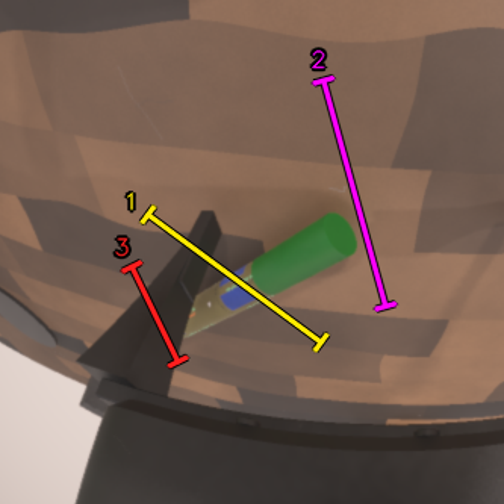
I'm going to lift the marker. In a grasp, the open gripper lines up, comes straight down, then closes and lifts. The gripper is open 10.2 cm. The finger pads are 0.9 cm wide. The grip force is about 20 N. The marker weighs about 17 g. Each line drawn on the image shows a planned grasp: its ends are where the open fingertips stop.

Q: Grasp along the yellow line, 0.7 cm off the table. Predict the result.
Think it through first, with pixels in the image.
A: Open fingertips: (148, 214) and (321, 342)
Way in: clear.
The fingers overlap it by 0.9 cm from their tips.
Width at the pads: 1.6 cm
Once gripped, the pads press on it head-on.
Weight: about 17 g
Center of mass: (227, 297), 1.0 cm horizontally from the middle of where it's gripped
The pads can hold that.
Answer: It's held firmly, and lifts cleanly.
